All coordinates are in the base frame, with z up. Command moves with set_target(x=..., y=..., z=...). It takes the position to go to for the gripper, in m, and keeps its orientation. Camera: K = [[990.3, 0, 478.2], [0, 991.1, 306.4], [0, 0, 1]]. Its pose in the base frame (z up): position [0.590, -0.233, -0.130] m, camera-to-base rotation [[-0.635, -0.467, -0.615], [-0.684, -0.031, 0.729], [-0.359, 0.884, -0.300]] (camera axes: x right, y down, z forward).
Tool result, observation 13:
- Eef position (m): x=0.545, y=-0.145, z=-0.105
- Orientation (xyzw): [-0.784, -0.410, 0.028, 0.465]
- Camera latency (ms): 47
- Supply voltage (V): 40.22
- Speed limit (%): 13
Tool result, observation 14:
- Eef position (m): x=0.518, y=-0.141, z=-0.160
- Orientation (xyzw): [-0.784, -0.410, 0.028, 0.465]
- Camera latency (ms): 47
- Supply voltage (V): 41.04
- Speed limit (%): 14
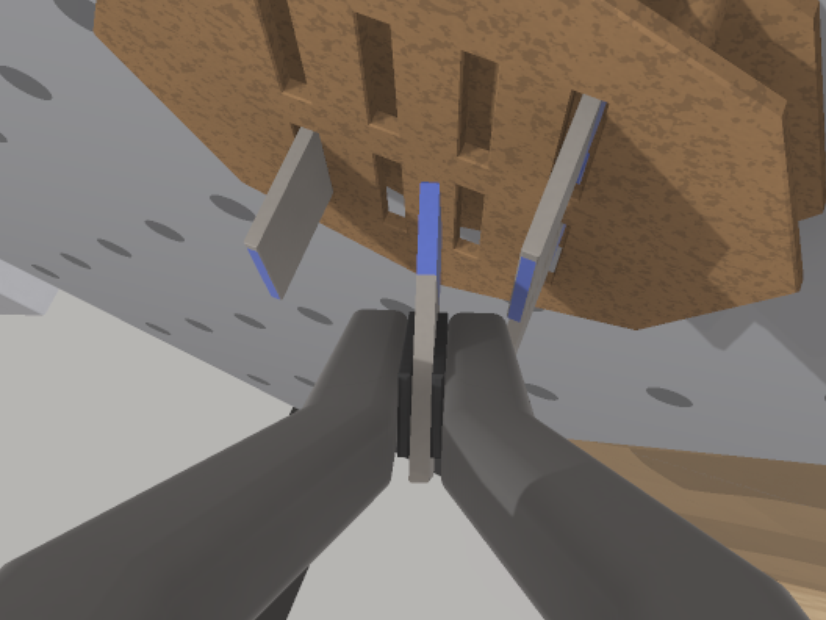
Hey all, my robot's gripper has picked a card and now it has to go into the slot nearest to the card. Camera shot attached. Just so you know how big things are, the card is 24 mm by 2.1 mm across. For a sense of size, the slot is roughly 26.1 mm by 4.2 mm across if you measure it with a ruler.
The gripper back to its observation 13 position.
set_target(x=0.545, y=-0.145, z=-0.105)

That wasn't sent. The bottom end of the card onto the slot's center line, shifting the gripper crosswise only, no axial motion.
set_target(x=0.518, y=-0.142, z=-0.160)

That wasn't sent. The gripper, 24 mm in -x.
set_target(x=0.494, y=-0.141, z=-0.160)
